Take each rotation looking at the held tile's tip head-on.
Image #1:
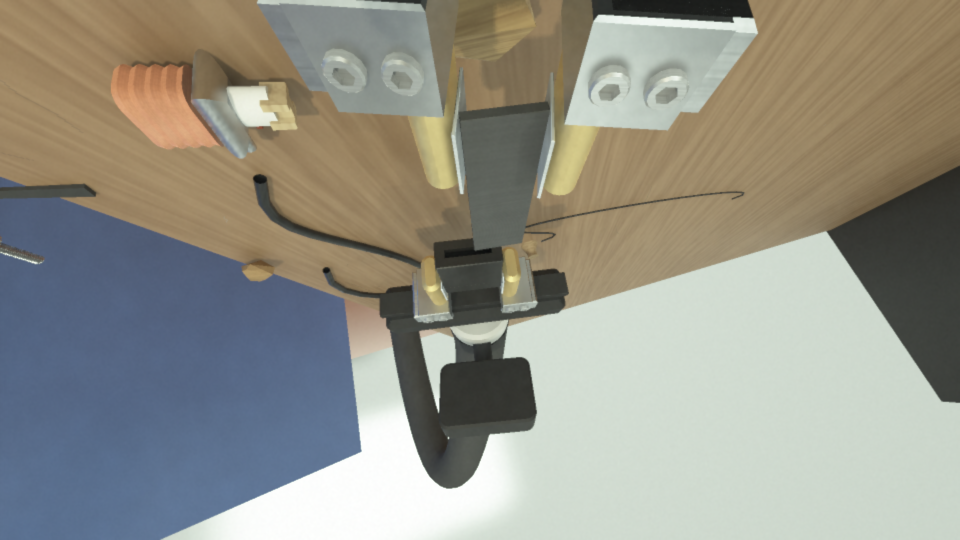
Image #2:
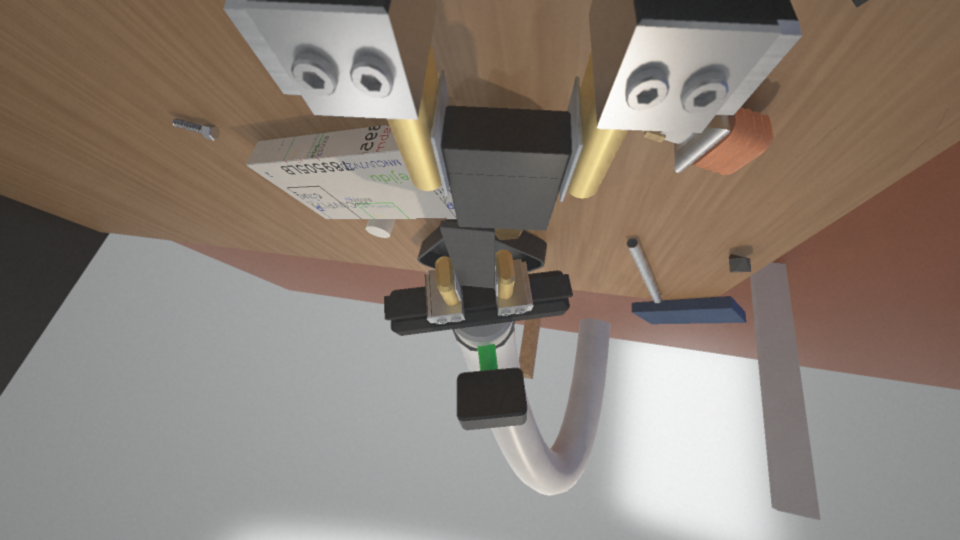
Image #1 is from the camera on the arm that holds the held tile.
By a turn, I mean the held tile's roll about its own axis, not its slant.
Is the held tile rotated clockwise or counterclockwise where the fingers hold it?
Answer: Clockwise

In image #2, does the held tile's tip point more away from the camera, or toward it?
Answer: Toward
